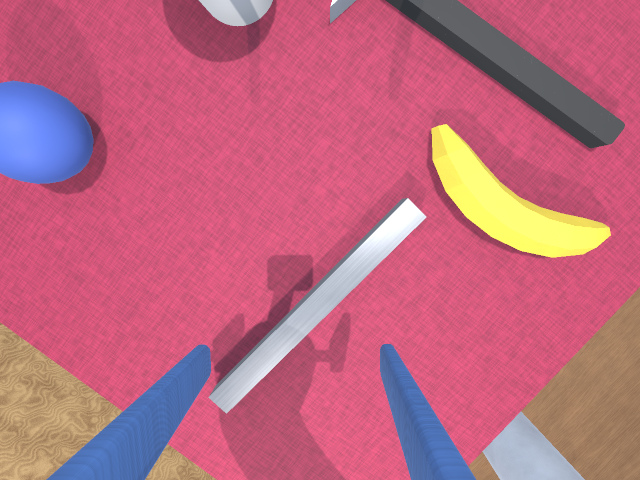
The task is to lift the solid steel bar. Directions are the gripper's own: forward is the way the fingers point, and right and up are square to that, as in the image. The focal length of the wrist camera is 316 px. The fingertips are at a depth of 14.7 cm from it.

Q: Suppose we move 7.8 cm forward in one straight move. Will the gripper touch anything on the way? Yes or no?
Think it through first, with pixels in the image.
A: Path of the gripper's tip: [294, 359] to [305, 305]
Height above the table: 11.9 cm to 4.1 cm
Nothing is in the way.
Answer: No

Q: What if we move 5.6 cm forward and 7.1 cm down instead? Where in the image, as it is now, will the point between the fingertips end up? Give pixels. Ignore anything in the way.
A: [305, 418]

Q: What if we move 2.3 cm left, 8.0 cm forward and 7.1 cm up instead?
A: [270, 205]

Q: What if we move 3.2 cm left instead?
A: [226, 359]
